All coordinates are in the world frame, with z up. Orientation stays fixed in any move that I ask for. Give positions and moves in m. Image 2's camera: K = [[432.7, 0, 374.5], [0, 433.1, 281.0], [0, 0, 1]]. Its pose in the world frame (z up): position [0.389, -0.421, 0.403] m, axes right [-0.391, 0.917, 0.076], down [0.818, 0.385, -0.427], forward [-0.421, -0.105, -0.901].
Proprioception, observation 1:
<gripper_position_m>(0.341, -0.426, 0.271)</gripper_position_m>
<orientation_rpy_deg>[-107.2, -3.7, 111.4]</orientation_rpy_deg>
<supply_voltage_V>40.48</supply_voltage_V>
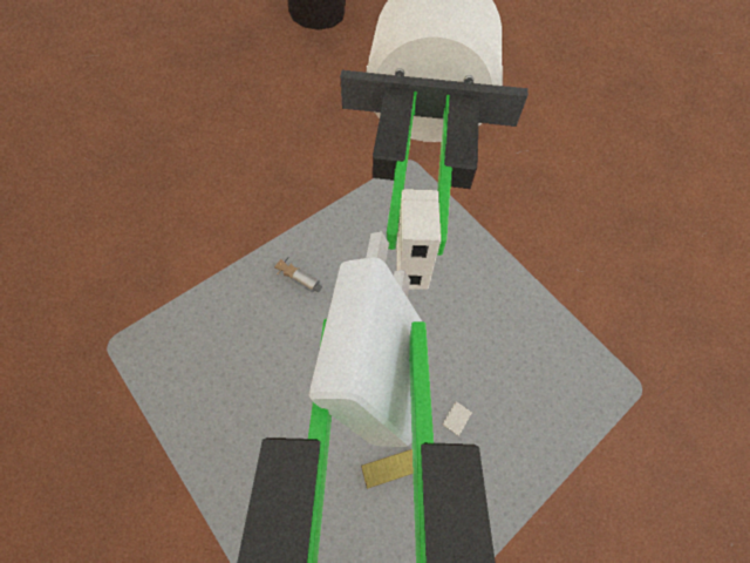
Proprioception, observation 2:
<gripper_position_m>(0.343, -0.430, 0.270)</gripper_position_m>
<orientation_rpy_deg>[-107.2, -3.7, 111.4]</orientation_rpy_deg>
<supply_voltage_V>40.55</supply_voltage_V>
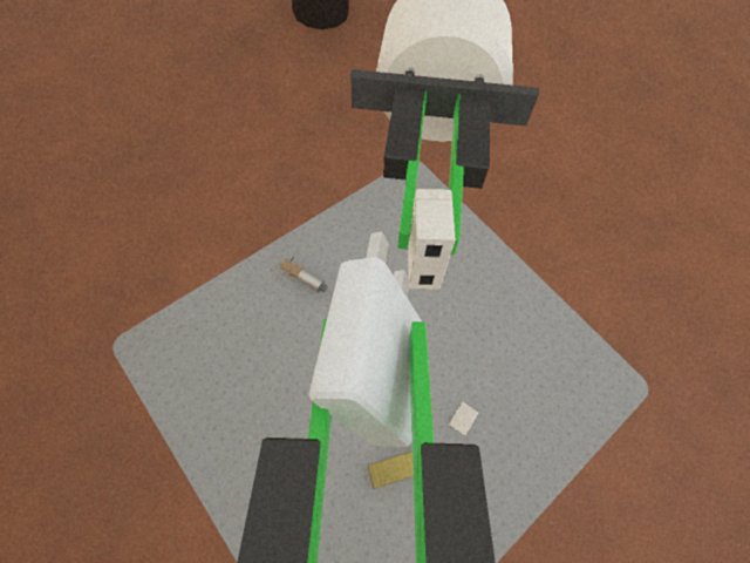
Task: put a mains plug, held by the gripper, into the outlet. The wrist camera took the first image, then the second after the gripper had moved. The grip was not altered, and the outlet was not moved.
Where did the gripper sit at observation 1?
(0.341, -0.426, 0.271)
